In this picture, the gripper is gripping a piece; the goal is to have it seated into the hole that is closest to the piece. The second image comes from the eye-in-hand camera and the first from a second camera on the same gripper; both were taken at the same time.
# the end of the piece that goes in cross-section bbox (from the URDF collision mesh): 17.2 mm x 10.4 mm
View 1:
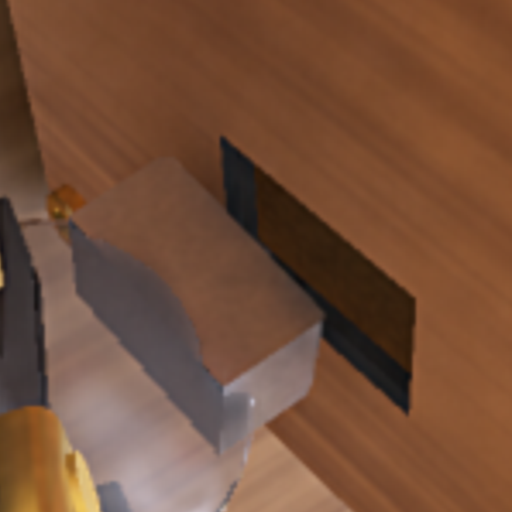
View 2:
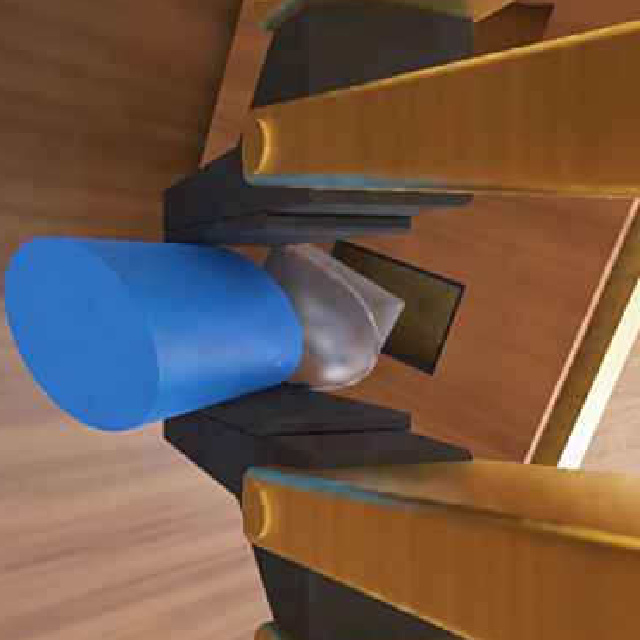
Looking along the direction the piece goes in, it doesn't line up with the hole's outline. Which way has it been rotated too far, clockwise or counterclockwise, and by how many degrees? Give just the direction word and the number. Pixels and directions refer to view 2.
clockwise 9.7
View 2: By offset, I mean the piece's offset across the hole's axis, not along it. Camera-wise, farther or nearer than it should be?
Farther
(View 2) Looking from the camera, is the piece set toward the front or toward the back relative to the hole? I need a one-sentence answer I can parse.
It is set toward the back.
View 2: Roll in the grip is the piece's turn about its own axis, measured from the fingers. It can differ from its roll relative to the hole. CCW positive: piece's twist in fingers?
-30.3°
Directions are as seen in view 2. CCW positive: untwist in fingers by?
+30.3°
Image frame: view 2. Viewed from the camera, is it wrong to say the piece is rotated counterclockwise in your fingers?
Yes
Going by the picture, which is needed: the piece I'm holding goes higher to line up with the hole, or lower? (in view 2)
lower
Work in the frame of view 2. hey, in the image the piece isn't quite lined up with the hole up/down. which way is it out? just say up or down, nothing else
up
